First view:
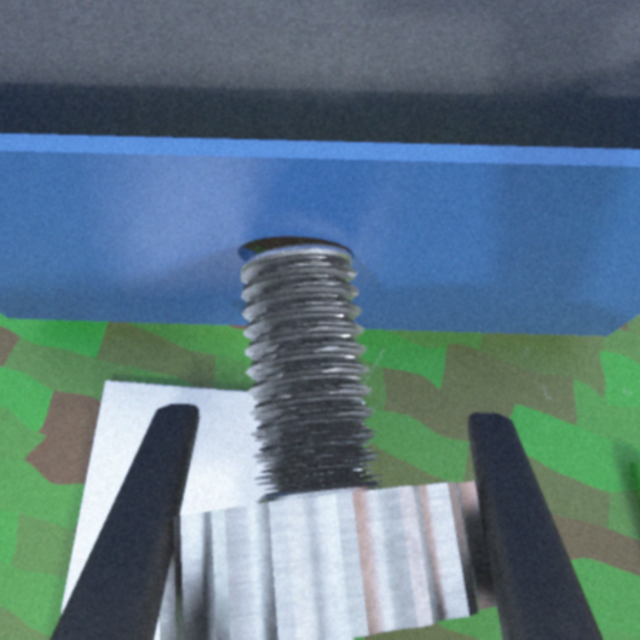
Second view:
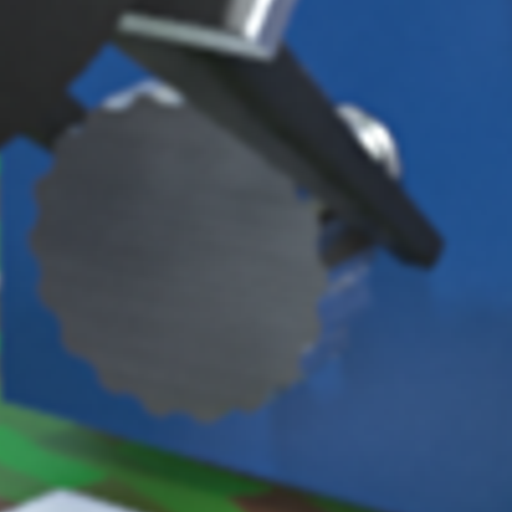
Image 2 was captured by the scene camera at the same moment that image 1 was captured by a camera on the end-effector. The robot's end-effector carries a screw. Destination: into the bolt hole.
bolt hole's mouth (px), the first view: (295, 255)
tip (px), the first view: (296, 261)
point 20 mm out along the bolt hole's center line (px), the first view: (290, 374)
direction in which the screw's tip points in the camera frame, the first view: [-0.11, -0.88, 0.45]
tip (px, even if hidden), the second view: (344, 167)
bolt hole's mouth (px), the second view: (347, 170)
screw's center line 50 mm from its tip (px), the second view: (184, 254)
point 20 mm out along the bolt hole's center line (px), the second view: (271, 200)
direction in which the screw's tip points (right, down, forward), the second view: [0.39, -0.28, 0.88]
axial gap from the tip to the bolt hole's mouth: 1 mm
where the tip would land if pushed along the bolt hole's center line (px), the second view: (349, 165)
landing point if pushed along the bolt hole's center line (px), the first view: (297, 253)

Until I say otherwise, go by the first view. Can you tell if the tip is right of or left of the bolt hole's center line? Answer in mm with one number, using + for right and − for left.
0

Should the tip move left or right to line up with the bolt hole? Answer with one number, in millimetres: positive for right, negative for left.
0

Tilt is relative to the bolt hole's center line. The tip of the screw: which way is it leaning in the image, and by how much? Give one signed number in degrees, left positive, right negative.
7.9°

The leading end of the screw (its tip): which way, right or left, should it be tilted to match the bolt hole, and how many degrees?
Right, 7.9°

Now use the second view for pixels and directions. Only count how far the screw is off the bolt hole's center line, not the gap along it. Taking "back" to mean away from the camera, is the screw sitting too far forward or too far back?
too far forward

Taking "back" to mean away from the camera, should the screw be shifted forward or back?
back
